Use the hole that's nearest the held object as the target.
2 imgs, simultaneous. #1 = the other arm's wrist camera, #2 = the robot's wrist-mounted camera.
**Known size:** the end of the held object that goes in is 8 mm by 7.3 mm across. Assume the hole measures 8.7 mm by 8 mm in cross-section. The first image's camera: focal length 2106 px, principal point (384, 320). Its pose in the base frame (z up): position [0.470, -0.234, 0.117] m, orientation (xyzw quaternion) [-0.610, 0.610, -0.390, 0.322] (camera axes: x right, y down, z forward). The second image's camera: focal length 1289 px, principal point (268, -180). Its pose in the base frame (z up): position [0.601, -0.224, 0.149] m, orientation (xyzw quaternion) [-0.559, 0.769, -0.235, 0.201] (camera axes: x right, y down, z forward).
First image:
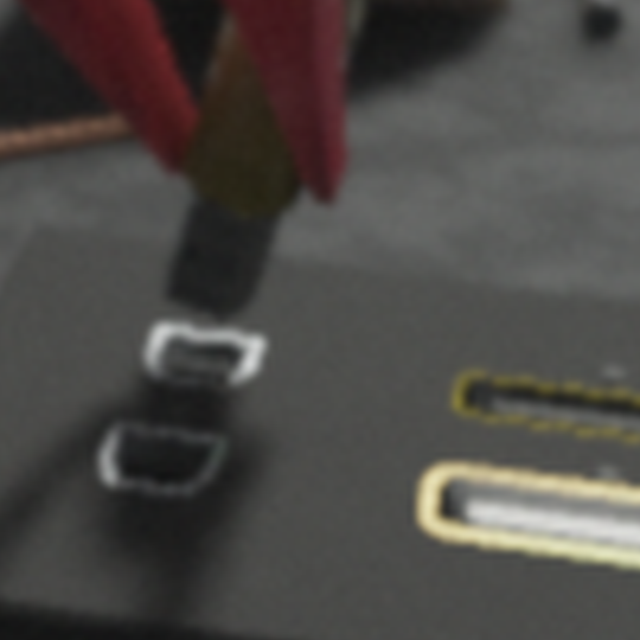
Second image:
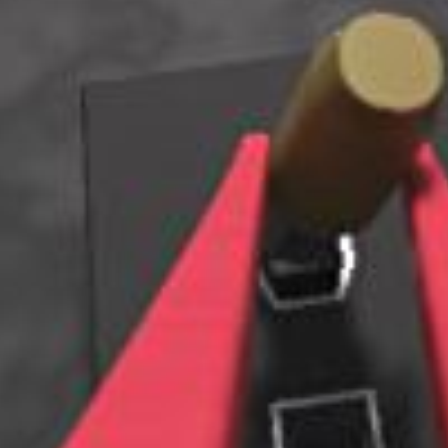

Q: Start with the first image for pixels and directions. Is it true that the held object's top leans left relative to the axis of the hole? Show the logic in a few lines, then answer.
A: Bottom at (205, 295)
10 mm back along its center line: (234, 204)
If it were straight, that would be at (209, 198)
The difference has a component of 24.7 px right
At about 11.04 px/mm, that's 24.7 / 11.04 = 2.2 mm
Its top leans asin(2.2 / 10) = 13° that way, so its bottom points left
Final answer: No
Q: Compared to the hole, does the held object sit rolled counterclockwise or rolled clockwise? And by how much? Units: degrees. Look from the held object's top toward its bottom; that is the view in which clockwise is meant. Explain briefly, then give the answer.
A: Across its bottom, its midline runs from (166, 278) to (244, 311)
Matched to the hole, that would run from (164, 281) to (245, 309)
So it's rolled about 8° clockwise
Final answer: 8° clockwise
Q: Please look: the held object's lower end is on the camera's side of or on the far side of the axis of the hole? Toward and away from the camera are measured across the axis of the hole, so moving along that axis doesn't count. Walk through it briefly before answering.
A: The first image: bottom at (205, 295), hole at (201, 358)
The second image: bottom at (298, 227), hole at (302, 258)
Let g be the gap along the axis, d the offset away from the first image's camera, and s the offset to the right in the first image
s ≈ 0.1 mm
In the first image it looks 5.9 mm out along the axis: 0.86 g + 0.51 d = 5.9
In the second image it looks 2.9 mm out along the axis: 0.3 g + 0.93 d + 0.22 s = 2.9
Solving: g = 6.2 mm, d = 1.1 mm
Final answer: Far side
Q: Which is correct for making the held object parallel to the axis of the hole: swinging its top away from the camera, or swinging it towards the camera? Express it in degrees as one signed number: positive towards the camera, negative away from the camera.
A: -2
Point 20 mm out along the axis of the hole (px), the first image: (210, 166)
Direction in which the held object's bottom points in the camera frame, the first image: [-0.31, 0.82, 0.49]
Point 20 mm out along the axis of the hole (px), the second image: (296, 189)
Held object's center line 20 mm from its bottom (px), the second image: (343, 146)
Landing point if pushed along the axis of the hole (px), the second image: (299, 247)
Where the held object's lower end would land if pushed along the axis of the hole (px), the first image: (202, 351)
